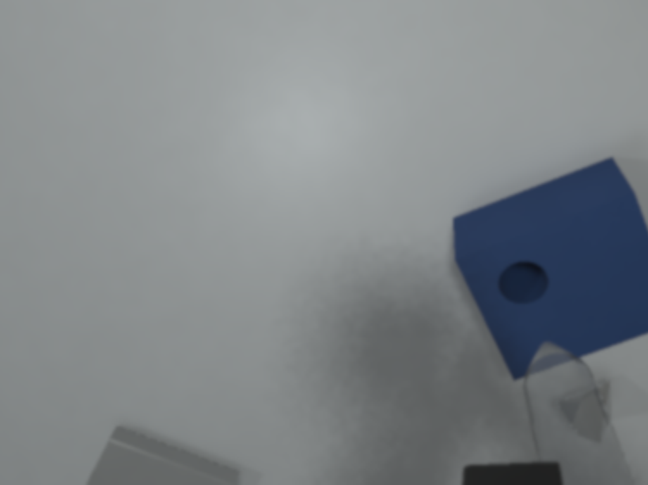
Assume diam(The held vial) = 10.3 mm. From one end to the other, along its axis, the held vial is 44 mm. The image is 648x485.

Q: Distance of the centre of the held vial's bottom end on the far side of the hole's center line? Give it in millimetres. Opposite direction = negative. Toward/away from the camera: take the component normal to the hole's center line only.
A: -31.8
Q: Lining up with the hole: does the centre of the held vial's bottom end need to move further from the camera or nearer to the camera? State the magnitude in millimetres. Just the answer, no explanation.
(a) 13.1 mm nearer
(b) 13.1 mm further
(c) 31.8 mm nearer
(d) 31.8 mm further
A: d
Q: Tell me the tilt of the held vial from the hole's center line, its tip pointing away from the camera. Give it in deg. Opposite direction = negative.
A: 10
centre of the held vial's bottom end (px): [547, 349]
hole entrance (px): [523, 282]
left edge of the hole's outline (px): [498, 288]
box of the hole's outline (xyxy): [498, 261, 548, 304]
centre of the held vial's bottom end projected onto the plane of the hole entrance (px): [506, 176]
